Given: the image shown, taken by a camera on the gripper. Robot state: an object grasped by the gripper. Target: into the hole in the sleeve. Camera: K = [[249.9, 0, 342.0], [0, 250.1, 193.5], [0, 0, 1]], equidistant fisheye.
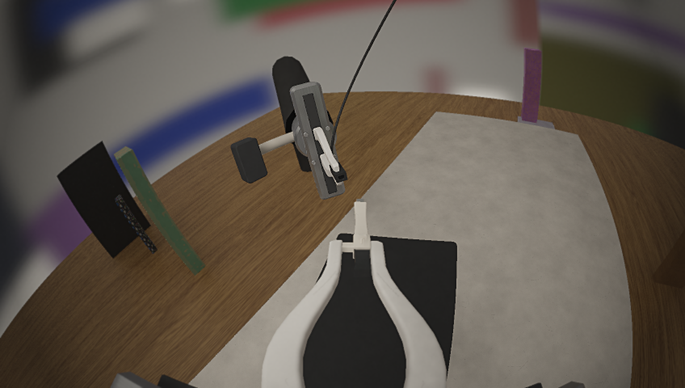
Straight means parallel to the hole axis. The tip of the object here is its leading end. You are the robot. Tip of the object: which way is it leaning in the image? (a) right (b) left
a
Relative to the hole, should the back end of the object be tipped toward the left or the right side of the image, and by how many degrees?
Toward the right side, 16.6 degrees
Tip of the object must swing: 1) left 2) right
1
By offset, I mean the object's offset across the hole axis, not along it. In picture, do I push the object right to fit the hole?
No
